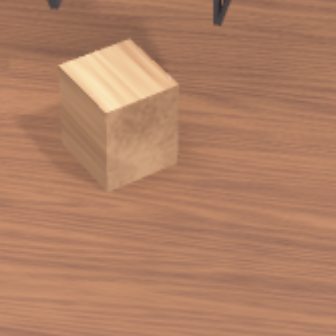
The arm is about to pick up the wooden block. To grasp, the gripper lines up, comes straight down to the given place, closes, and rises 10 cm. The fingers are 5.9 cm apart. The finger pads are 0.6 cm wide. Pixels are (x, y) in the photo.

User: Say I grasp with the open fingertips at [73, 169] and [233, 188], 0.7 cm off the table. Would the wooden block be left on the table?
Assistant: Yes.
